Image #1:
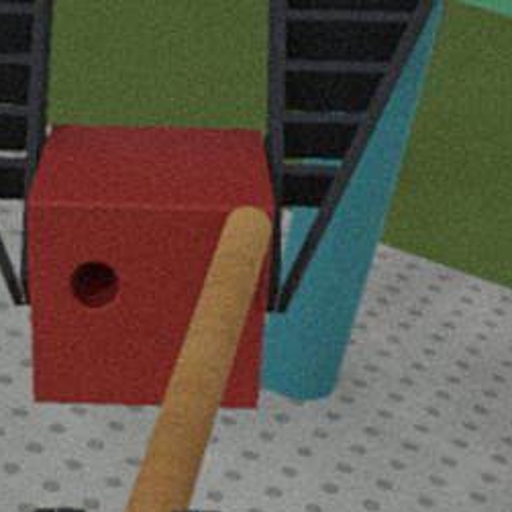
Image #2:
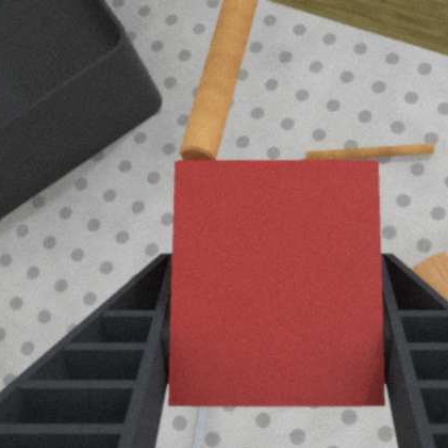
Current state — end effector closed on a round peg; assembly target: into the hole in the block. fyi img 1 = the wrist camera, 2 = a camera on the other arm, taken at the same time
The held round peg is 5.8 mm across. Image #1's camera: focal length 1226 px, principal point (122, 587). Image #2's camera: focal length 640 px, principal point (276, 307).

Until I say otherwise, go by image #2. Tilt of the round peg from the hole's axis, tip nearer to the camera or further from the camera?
Nearer
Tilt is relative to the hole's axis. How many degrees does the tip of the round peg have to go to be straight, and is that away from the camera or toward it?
11°, away from the camera
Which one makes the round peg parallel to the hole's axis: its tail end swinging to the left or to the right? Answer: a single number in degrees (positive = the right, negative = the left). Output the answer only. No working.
-11
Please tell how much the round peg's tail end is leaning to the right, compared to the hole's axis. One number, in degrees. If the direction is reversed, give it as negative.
11
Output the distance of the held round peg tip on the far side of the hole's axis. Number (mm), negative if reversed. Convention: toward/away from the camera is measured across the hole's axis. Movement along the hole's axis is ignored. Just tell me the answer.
-8.2
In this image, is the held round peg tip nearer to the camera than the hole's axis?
Yes
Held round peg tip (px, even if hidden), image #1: (249, 226)
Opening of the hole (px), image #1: (94, 286)
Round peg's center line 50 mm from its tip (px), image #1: (165, 482)
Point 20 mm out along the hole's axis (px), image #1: (84, 349)
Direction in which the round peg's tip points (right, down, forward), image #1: [0.23, -0.70, 0.67]
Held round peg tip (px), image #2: (196, 159)
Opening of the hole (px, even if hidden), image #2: (317, 183)
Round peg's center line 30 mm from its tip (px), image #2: (237, 11)
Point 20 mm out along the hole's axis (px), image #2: (316, 73)
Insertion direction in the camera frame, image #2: [0.00, 0.99, -0.16]
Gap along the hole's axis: 0.8 mm
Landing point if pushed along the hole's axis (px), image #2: (196, 164)
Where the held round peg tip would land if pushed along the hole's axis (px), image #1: (248, 224)
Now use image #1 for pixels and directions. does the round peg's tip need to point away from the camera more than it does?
yes
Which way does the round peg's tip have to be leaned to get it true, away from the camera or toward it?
Away
